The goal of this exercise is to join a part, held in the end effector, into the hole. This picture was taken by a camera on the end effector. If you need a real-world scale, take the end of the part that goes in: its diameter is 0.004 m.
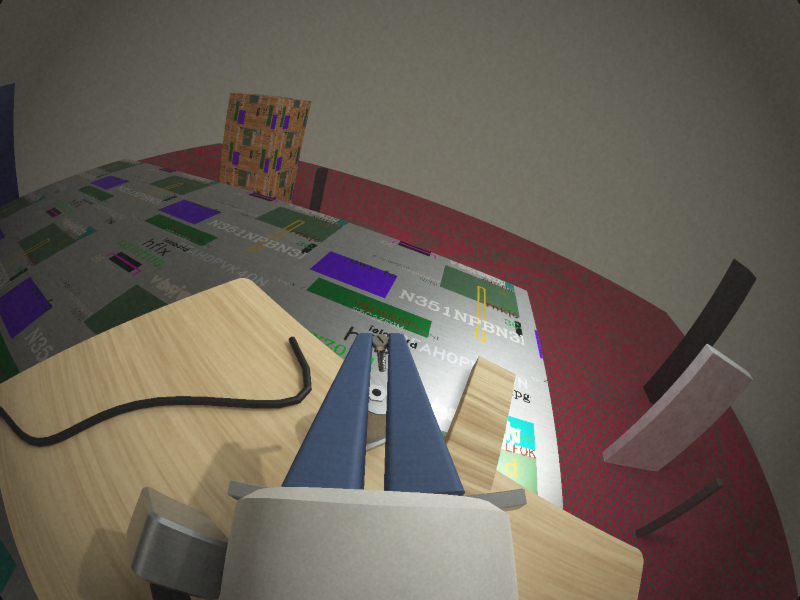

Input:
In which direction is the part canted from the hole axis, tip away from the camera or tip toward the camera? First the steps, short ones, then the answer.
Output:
Tip at [382, 369]
20 mm back along its center line: [380, 342]
If it were straight, that would be at [393, 340]
The difference has a component of 4.9 px toward the camera
At about 1.44 px/mm, that's 4.9 / 1.44 = 3.4 mm
Its upper end leans asin(3.4 / 20) = 10° that way, so its tip points away from the camera
So: away

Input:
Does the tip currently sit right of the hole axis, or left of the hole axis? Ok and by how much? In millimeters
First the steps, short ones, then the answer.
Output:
Tip at [382, 369], hole at [376, 392]
Gap along the axis ≈ 22.2 mm
Pushed straight in, it lands at [372, 395]
Its miss has a component of 2.8 px left
Scale that way ≈ 1.83 px/mm
Offset = 2.8 / 1.83 = 1.5 mm
So: left, 1.5 mm

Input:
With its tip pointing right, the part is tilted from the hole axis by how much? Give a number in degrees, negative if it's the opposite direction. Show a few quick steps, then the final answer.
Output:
Tip at [382, 369]
20 mm back along its center line: [380, 342]
If it were straight, that would be at [393, 340]
The difference has a component of 10.9 px left
At about 2.22 px/mm, that's 10.9 / 2.22 = 4.9 mm
Its upper end leans asin(4.9 / 20) = 14° that way, so its tip points right
So: 14

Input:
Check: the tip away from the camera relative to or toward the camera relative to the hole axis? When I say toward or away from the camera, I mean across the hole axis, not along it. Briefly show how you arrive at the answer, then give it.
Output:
Tip at [382, 369], hole at [376, 392]
Gap along the axis ≈ 22.2 mm
Pushed straight in, it lands at [372, 395]
Its miss has a component of 4.3 px toward the camera
Scale that way ≈ 1.39 px/mm
Offset = 4.3 / 1.39 = 3.1 mm
So: toward

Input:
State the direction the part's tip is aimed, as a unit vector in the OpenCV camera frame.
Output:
[0.00, 0.76, 0.65]

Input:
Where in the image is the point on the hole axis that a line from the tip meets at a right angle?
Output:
[386, 366]

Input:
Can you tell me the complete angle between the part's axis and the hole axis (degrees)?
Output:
17°
